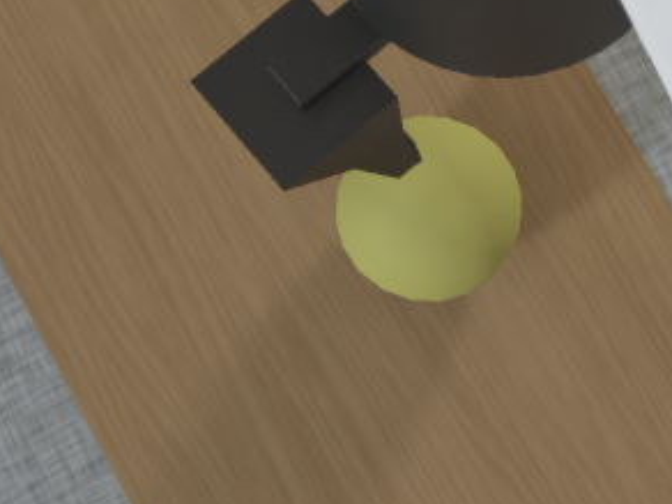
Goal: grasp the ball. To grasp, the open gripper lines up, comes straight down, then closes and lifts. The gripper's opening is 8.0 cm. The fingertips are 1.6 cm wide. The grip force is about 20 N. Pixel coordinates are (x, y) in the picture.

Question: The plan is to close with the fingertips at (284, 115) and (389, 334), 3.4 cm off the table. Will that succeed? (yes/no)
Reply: no
